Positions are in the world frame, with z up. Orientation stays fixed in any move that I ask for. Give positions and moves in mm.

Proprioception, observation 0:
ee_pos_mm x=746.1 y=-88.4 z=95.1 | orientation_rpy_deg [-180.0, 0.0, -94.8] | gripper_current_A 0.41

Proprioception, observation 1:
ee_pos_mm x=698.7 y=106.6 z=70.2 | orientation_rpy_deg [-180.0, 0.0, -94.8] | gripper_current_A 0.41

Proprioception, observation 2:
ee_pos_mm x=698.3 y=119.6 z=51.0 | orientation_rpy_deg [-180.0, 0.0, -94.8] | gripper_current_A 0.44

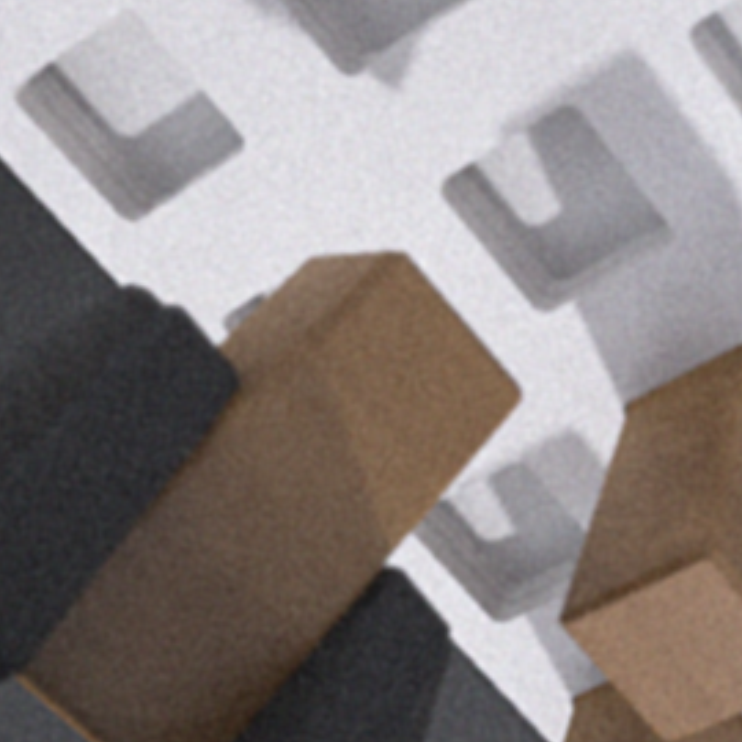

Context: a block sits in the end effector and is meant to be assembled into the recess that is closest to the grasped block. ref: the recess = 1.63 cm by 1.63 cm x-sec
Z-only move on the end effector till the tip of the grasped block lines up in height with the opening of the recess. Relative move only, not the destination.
x=0.0 y=0.0 z=-22.0
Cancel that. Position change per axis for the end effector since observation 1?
x=-0.4 y=13.0 z=-19.2
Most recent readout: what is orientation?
[-180.0, 0.0, -94.8]
